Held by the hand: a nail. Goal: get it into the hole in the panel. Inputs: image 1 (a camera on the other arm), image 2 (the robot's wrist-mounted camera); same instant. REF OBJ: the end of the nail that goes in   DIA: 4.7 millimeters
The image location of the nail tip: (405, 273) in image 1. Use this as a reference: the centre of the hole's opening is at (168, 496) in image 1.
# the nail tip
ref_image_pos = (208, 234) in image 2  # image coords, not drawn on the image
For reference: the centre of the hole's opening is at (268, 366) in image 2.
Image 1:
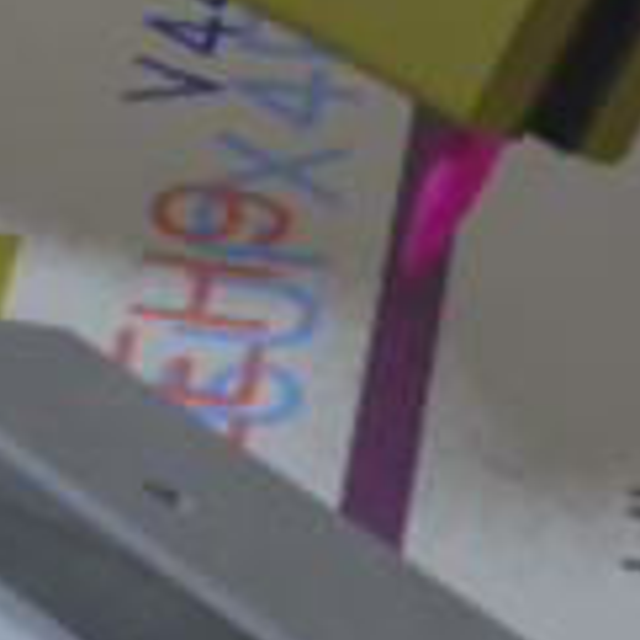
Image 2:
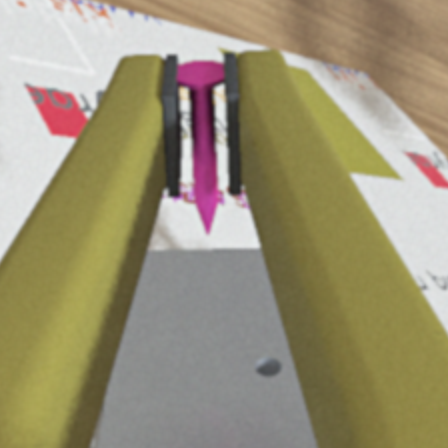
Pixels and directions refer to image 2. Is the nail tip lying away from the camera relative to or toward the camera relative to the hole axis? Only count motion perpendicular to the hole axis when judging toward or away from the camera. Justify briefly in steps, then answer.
Image 2: tip at (208, 234), hole at (268, 366)
Image 1: tip at (405, 273), hole at (168, 496)
Let g be the gap along the axis, d the offset away from image 2's camera, and s the offset to the right in image 2
s ≈ -10.1 mm
In image 2 it looks 22.0 mm out along the axis: 0.76 g + 0.65 d + 0.02 s = 22.0
In image 1 it looks 26.1 mm out along the axis: 0.97 g - 0.11 d - 0.2 s = 26.1
Solving: g = 25.3 mm, d = 4.5 mm
Answer: Away
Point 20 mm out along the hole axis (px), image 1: (276, 292)
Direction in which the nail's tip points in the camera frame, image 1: [-0.40, 0.84, 0.36]
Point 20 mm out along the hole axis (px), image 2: (265, 273)
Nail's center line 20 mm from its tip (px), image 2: (203, 135)
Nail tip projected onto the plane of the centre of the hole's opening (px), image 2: (213, 350)
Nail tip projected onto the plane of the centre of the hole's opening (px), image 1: (268, 527)
